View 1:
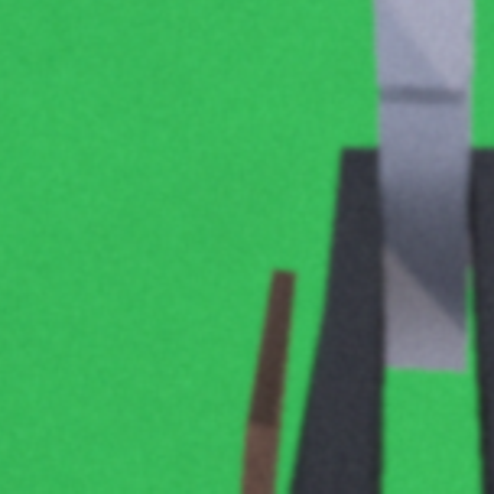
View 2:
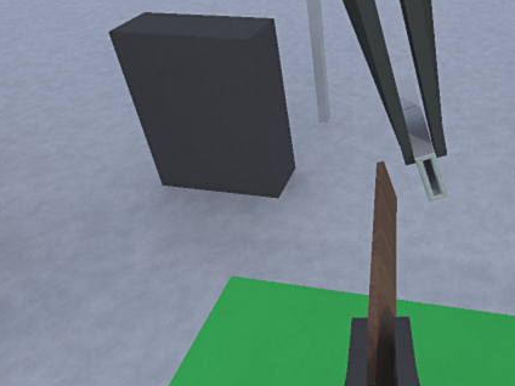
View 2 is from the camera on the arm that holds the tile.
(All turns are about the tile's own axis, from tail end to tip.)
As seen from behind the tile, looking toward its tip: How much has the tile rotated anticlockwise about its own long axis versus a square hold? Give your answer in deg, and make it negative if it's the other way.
15

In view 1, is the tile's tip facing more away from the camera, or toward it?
toward

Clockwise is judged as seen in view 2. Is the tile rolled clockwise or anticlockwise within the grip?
anticlockwise

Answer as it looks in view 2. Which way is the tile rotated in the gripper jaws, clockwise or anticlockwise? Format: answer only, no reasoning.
anticlockwise

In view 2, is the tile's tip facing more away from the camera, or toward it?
away
